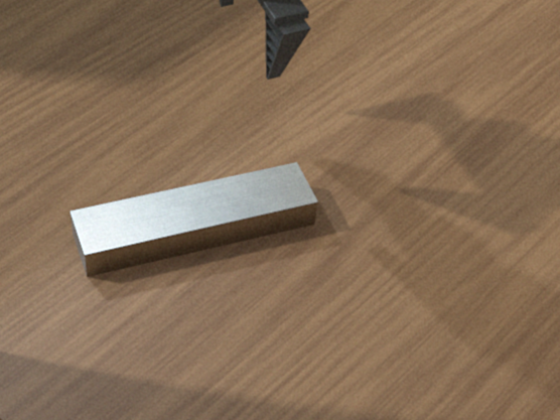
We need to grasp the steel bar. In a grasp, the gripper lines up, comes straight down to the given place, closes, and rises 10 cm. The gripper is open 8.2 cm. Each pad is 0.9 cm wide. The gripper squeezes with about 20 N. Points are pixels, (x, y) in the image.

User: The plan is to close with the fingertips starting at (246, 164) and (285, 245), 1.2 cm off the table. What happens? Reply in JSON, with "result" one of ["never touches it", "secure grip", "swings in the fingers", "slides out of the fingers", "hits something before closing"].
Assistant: {"result": "swings in the fingers"}
